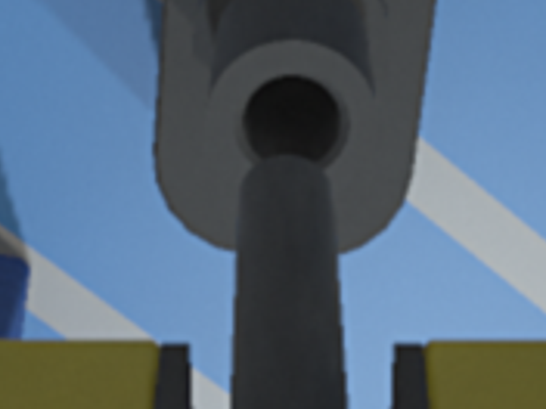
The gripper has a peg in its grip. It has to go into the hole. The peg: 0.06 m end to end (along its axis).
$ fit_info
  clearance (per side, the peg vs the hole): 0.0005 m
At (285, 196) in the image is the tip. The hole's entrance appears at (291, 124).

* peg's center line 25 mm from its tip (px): (288, 369)
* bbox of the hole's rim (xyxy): [242, 76, 341, 171]
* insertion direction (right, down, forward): [0.00, -0.46, 0.89]
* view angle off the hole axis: 19 degrees
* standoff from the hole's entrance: 15.2 mm
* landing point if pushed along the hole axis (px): (286, 126)
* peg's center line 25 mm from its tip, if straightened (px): (284, 348)

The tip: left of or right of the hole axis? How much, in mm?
left, 0.4 mm

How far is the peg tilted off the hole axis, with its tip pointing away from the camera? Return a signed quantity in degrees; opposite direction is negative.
-3
